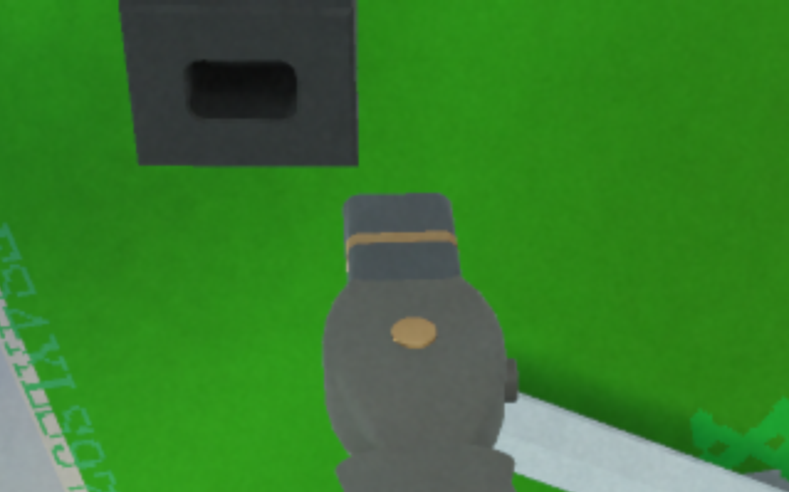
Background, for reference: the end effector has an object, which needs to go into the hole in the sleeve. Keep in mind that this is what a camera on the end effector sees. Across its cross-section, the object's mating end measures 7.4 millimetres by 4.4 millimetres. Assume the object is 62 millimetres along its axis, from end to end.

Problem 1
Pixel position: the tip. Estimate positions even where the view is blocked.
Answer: (397, 220)
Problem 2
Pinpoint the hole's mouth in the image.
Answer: (242, 92)
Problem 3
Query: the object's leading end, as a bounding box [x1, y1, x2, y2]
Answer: [342, 190, 451, 248]
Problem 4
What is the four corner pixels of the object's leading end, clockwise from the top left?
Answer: (342, 193), (451, 190), (451, 245), (344, 248)
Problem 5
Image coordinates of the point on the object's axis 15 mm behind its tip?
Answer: (412, 354)
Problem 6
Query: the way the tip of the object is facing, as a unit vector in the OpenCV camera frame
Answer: [-0.14, -0.73, 0.67]
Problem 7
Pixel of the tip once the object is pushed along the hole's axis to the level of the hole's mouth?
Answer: (394, 80)
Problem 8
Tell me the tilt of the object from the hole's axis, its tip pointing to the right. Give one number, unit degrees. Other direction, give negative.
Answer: -3
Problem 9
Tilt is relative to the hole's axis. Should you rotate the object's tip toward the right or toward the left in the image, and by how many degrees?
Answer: Toward the right, 3°
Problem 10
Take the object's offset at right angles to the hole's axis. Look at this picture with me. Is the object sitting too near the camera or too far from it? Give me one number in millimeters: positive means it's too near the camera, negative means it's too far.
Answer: +2 mm
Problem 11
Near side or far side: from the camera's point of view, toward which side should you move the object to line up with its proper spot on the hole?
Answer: Far side
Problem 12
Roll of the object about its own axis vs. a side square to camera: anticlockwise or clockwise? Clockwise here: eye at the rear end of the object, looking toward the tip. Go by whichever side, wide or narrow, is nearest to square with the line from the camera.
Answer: clockwise
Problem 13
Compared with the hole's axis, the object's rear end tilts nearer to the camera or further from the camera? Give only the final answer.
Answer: nearer
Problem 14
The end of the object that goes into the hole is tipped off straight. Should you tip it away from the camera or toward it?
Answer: toward
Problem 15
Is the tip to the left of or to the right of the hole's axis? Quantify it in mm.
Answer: 11 mm right
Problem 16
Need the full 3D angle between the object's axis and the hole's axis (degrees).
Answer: 4
